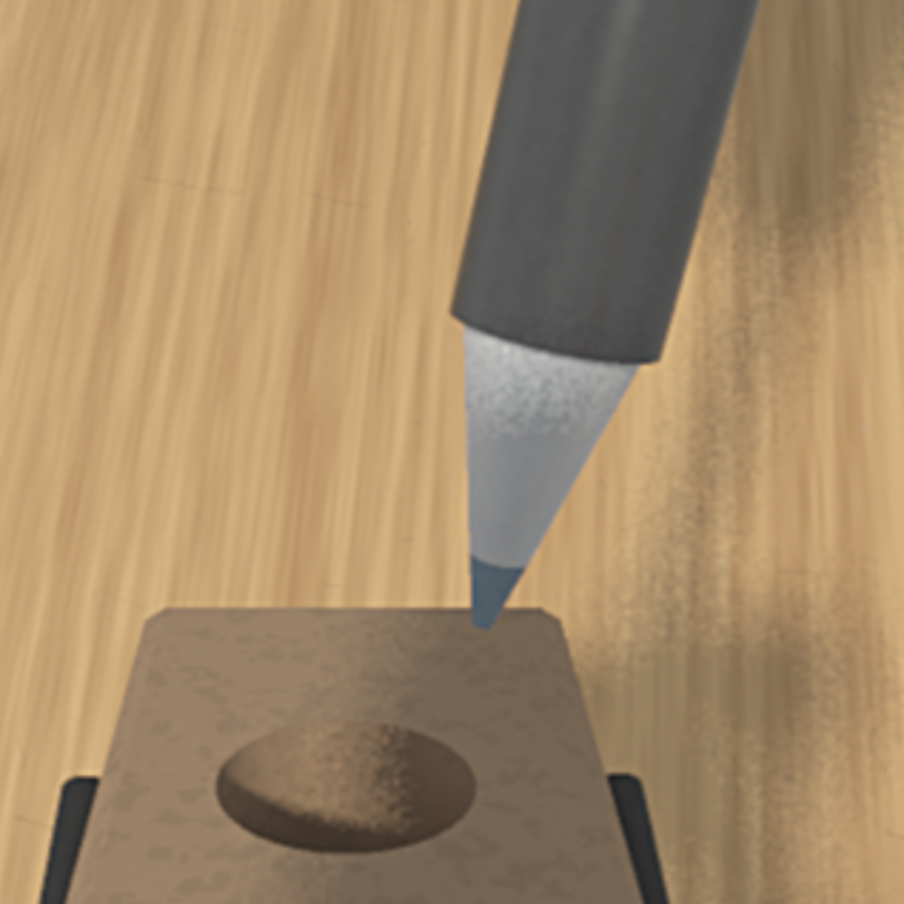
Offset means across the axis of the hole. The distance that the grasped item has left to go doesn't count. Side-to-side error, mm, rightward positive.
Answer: 6.7 mm

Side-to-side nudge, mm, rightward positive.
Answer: -6.7 mm

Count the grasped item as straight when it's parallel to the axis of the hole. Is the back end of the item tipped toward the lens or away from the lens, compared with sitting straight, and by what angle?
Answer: Away from the lens, 3°

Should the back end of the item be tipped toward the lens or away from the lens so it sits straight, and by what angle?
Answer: Toward the lens, 3°

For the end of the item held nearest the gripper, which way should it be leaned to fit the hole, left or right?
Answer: left

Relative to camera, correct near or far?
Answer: Near

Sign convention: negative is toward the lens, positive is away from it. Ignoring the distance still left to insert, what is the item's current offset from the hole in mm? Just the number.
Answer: 3.5

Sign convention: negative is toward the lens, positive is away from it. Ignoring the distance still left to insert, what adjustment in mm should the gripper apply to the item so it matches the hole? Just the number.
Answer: -3.5
